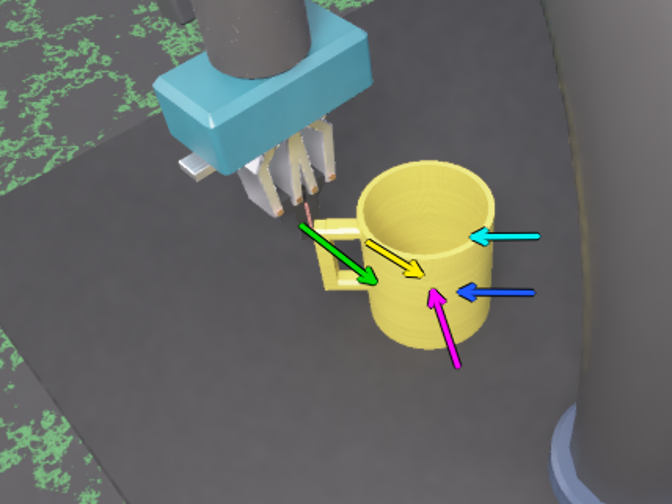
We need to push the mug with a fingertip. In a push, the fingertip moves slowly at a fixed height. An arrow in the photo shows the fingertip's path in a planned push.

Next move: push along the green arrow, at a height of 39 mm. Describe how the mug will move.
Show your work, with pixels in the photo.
The push goes from [301, 225] to [374, 281].
In the photo, it goes mostly right.
The center of mass is at [419, 264].
The push's line passes below the center of mass.
Pushing right, below the center of mass, turns it counterclockwise.
Answer: It slides, and turns counterclockwise by about 35° (seen from above).
